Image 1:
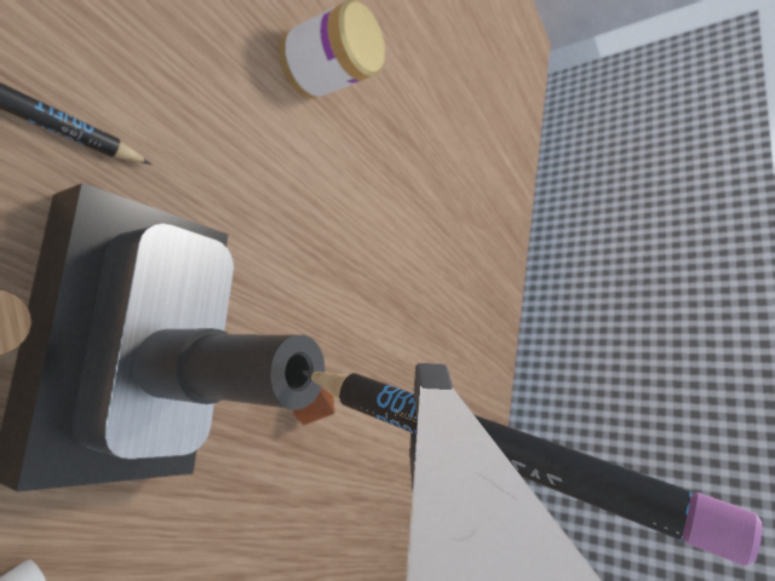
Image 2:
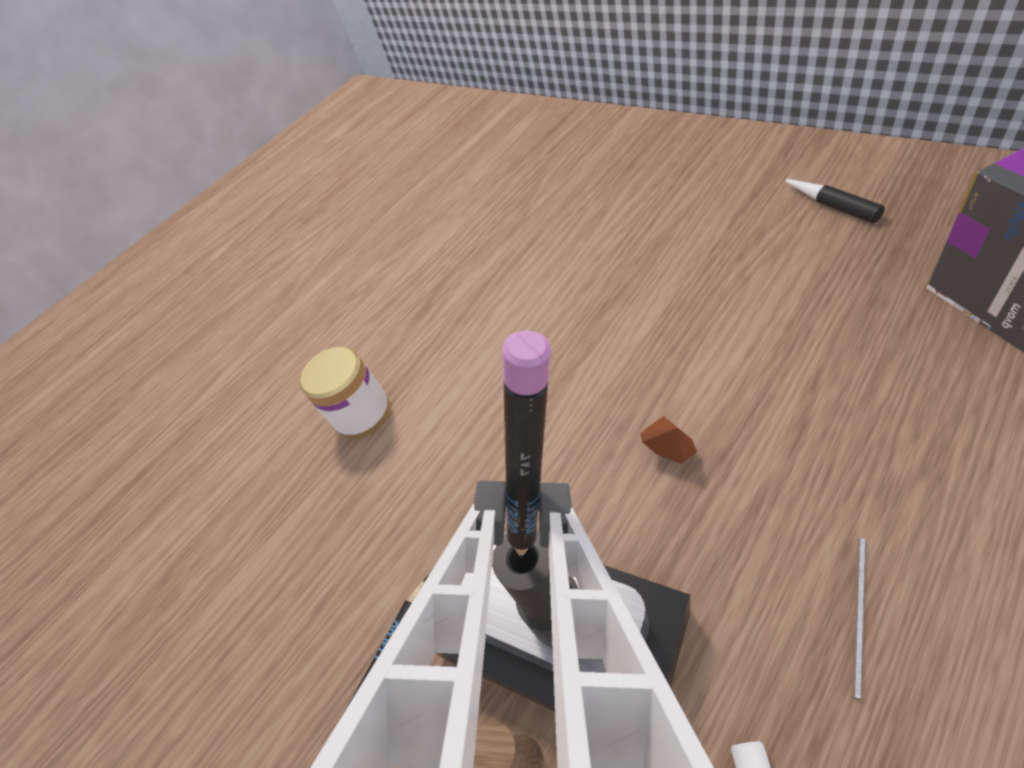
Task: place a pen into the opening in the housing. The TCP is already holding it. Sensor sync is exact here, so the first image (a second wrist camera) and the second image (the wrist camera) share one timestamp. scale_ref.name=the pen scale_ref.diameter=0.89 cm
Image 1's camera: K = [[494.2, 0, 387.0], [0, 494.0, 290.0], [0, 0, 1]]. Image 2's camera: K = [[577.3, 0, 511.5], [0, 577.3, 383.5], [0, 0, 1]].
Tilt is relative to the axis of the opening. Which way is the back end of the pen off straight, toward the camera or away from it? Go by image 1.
Away from the camera, by 5°.
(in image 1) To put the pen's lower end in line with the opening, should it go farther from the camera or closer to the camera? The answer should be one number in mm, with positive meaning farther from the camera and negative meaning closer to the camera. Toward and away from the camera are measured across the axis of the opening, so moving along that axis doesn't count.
0
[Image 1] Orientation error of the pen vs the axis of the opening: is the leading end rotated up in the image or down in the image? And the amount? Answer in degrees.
13 degrees up
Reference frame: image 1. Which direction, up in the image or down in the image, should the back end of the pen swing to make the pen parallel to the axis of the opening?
up
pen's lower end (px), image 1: x=303, y=371
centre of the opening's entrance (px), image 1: x=299, y=371
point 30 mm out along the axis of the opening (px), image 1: x=386, y=377
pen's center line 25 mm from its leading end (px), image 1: x=376, y=399
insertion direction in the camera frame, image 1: [-0.81, 0.05, 0.58]
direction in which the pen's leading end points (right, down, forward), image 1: [-0.82, -0.19, 0.53]
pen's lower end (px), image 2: x=521, y=555
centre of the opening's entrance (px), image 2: x=522, y=557
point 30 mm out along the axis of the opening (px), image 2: x=498, y=519
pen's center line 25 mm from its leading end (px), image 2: x=521, y=523
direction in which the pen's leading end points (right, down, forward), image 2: [0.00, 0.61, 0.79]
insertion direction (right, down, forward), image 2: [0.24, 0.60, 0.77]
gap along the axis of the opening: 2 mm
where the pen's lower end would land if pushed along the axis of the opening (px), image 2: x=522, y=557
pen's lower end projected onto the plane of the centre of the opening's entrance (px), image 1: x=299, y=371
